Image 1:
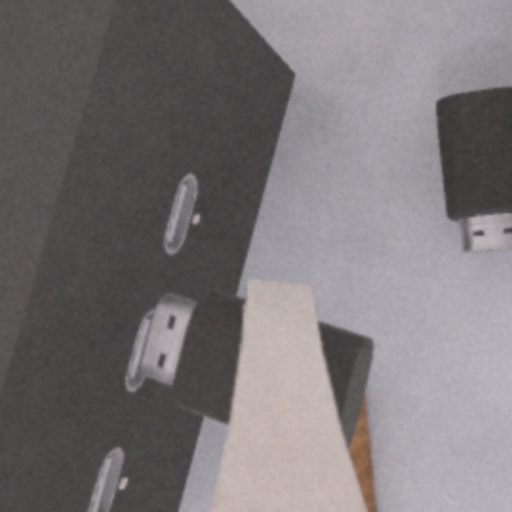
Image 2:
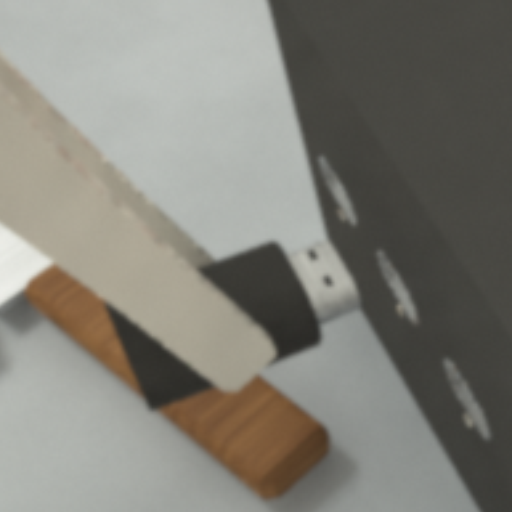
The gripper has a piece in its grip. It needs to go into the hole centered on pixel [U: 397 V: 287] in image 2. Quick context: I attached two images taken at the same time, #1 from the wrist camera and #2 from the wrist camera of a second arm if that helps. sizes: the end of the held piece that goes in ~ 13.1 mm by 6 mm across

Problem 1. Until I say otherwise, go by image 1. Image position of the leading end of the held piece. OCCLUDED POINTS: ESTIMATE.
[157, 333]
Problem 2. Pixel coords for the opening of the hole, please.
[143, 350]
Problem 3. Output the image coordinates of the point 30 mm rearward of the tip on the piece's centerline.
[342, 395]
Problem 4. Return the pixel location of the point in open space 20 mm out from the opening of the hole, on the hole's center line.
[246, 384]
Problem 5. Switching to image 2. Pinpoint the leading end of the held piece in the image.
[344, 273]
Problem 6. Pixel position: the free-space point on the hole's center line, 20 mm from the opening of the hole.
[280, 337]
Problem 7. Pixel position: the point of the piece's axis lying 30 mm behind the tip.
[140, 352]
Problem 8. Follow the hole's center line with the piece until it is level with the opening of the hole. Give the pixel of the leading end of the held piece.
[402, 249]
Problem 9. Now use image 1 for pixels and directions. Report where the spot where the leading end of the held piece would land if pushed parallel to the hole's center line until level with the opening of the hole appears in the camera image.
[107, 317]
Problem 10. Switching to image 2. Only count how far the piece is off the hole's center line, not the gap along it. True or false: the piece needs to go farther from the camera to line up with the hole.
True
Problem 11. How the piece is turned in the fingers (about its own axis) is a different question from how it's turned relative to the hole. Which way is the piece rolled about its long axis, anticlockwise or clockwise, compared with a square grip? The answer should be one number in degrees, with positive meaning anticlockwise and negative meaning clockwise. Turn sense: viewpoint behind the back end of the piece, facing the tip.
-20
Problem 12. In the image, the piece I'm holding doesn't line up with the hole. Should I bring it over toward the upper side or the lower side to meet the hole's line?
lower
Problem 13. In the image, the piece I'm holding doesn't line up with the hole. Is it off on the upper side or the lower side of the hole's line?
upper
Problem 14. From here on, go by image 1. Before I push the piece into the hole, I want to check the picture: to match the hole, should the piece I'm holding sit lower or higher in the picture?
lower
